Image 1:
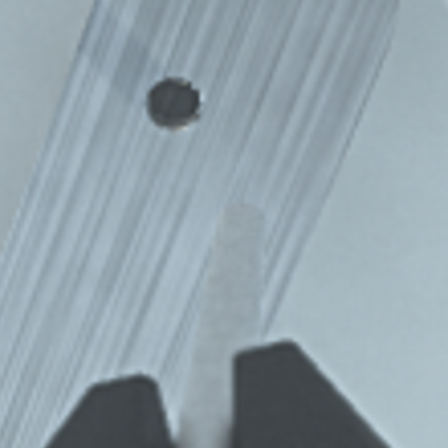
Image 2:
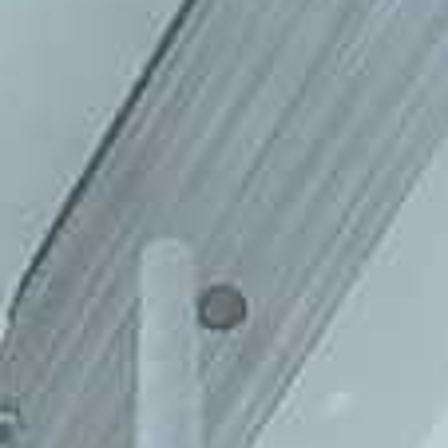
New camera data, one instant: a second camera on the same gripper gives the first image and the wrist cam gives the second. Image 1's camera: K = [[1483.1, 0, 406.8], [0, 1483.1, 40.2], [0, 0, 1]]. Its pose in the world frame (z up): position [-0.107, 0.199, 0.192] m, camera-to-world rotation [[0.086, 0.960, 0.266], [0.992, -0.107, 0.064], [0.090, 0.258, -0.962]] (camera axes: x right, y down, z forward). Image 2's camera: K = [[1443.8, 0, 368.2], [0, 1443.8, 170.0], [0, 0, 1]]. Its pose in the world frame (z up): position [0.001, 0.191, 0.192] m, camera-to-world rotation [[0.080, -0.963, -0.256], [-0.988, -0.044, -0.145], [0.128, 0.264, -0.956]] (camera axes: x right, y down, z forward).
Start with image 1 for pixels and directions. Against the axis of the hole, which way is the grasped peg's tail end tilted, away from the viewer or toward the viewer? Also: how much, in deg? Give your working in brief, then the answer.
If it were straight, the grasped peg would be seen about 22° from end-on
It's seen about 18° from end-on
Its tail end leans 22 - 18 = 4° toward the viewer, so its tip points away from the viewer
Final answer: toward, 4°
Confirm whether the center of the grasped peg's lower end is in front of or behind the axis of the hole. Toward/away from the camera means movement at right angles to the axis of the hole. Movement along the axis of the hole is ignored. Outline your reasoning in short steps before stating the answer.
Image 1: tip at (241, 225), hole at (174, 104)
Image 2: tip at (167, 258), hole at (220, 309)
Let g be the gap along the axis, d the offset away from image 1's camera, and s the offset to the right in image 1
s ≈ 8.6 mm
In image 1 it looks 11.0 mm out along the axis: 0.31 g + 0.95 d - 0.08 s = 11.0
In image 2 it looks -5.8 mm out along the axis: 0.36 g - 0.87 d - 0.33 s = -5.8
Solving: g = 12.0 mm, d = 8.4 mm
Final answer: behind
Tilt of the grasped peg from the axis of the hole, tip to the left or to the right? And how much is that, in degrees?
right, 2°
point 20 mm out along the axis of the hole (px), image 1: (161, 166)
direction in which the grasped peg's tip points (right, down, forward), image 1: [-0.07, -0.18, 0.98]
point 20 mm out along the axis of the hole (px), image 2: (226, 378)
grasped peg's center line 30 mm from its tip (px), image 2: (168, 397)
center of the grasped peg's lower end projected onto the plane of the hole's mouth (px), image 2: (168, 223)
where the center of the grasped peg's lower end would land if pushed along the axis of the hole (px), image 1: (243, 183)
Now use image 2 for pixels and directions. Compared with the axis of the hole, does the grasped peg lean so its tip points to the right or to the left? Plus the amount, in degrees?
0°
